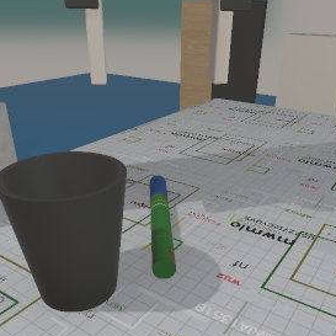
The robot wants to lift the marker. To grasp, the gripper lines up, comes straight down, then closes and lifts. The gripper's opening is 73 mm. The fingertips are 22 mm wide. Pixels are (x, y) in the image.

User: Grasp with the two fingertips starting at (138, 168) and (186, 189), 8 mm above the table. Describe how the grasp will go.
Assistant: A finger catches its edge, and pushes it aside.
